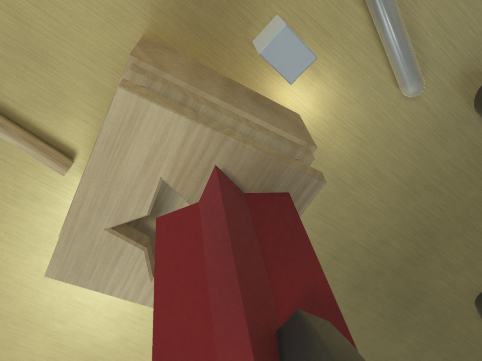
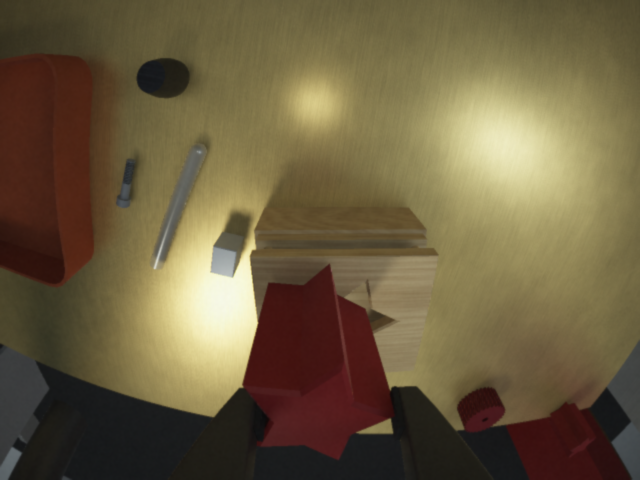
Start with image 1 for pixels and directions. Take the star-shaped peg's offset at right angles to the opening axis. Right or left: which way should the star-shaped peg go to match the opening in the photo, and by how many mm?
Left, 16 mm

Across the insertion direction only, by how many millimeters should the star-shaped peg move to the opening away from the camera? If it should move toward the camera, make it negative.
+10 mm

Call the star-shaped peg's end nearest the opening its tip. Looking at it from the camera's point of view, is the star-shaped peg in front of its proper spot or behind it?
front

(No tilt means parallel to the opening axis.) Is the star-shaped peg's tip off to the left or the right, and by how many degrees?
The left, 5°

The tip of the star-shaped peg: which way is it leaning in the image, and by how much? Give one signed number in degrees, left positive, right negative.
5°

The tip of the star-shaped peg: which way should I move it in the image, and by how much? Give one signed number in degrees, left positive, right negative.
-5°

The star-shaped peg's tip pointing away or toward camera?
toward

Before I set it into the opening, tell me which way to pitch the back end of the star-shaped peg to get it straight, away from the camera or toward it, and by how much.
Toward the camera by 3°

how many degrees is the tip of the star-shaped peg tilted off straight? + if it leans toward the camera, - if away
+3°
